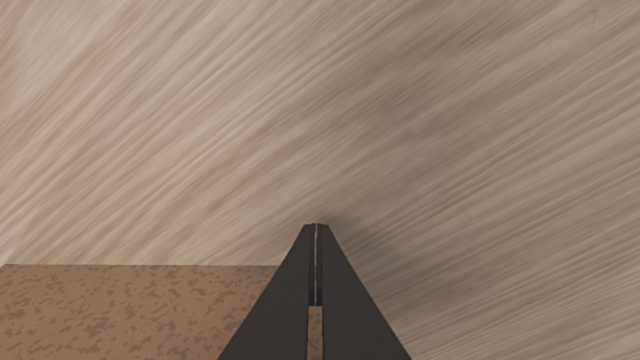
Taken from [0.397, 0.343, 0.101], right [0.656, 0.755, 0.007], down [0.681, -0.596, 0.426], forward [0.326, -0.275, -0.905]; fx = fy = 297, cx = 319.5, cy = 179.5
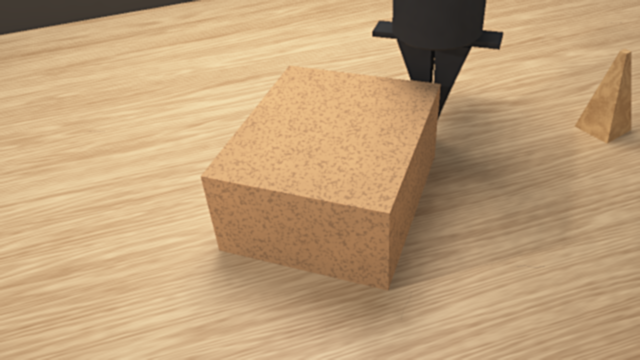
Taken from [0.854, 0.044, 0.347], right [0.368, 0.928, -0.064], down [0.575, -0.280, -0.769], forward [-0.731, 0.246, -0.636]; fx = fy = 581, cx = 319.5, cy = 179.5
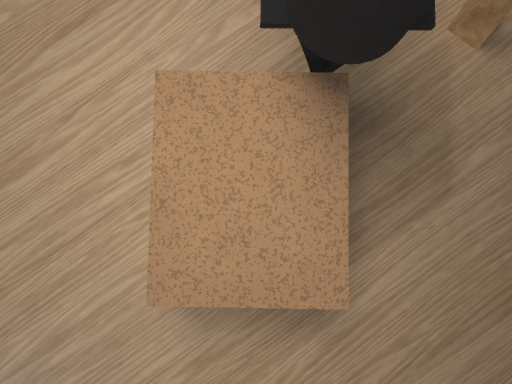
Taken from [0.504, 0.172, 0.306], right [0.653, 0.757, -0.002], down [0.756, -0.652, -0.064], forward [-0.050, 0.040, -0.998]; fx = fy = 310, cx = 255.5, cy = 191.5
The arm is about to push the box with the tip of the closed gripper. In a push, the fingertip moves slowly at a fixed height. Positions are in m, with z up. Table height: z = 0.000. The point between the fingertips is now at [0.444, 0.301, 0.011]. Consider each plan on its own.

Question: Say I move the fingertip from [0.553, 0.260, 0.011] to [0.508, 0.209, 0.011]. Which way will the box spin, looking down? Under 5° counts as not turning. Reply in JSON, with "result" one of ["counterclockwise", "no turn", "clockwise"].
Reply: {"result": "no turn"}

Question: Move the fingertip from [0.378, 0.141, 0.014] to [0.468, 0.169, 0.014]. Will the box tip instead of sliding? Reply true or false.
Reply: false

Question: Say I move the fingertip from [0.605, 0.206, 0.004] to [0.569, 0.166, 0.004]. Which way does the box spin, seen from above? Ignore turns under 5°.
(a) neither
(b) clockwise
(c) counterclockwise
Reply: b

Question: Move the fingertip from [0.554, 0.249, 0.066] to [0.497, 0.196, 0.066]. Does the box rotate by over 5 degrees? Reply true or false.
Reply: false

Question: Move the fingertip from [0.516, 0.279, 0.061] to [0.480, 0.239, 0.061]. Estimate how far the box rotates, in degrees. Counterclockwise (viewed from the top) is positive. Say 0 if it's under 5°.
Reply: 12

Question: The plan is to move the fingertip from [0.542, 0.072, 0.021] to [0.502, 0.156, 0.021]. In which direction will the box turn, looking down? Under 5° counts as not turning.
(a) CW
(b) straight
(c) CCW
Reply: b
